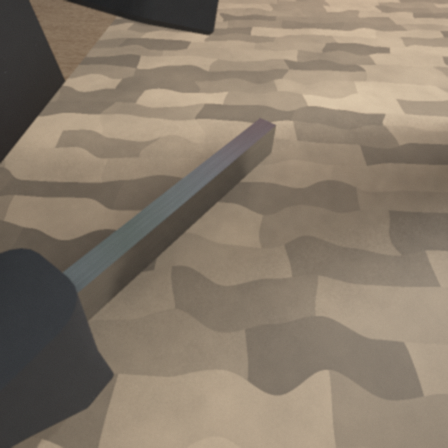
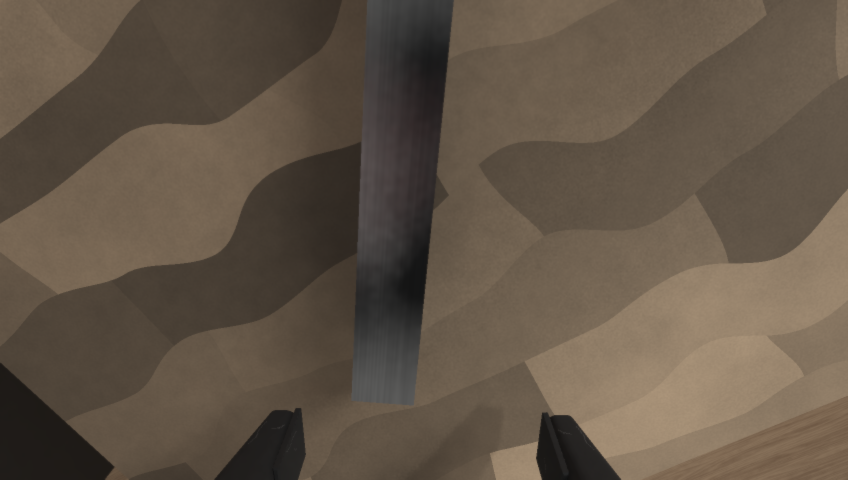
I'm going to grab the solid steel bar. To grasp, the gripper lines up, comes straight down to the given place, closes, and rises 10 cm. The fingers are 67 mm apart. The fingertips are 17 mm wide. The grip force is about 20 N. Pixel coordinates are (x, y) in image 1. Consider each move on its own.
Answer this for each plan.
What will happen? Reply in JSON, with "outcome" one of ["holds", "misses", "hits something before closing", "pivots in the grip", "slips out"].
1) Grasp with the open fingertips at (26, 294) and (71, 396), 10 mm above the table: {"outcome": "misses"}
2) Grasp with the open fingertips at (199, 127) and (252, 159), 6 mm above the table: {"outcome": "hits something before closing"}
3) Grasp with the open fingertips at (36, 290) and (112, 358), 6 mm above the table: {"outcome": "pivots in the grip"}
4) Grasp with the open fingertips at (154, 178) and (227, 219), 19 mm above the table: {"outcome": "holds"}
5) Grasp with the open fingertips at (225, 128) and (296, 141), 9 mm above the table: {"outcome": "slips out"}
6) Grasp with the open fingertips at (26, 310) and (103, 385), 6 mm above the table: {"outcome": "misses"}
